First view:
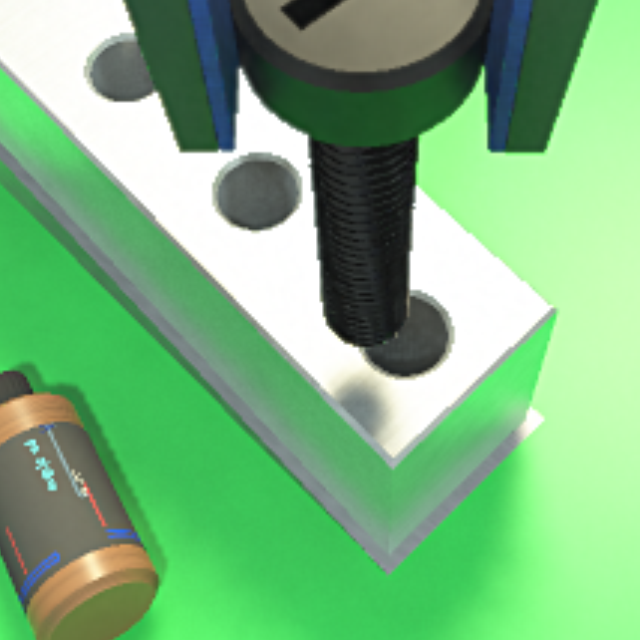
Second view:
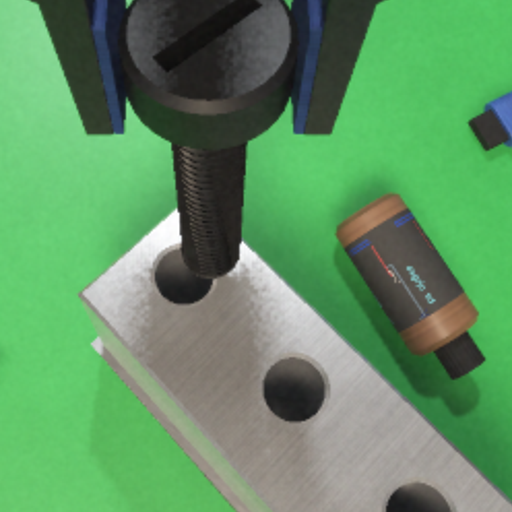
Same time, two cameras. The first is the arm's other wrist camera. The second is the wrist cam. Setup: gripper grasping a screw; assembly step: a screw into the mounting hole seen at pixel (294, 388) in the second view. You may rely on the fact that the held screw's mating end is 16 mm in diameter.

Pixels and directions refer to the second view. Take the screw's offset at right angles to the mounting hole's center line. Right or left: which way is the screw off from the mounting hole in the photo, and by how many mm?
Left, 22 mm

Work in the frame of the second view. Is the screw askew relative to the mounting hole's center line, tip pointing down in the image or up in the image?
Down

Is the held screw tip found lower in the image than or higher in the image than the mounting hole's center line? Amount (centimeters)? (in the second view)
Higher, 3.3 cm

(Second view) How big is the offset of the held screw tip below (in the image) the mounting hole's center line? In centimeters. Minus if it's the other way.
-3.3
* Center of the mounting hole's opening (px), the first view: (257, 191)
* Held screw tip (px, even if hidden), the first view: (365, 308)
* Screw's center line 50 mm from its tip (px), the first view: (363, 178)
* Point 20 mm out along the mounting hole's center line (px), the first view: (249, 139)
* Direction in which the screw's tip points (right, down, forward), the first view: [0.00, 0.51, 0.86]
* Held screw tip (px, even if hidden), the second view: (210, 251)
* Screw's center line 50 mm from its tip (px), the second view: (209, 167)
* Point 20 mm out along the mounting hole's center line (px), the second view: (301, 373)
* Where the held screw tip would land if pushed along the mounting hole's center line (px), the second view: (211, 268)
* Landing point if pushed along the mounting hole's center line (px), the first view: (365, 341)
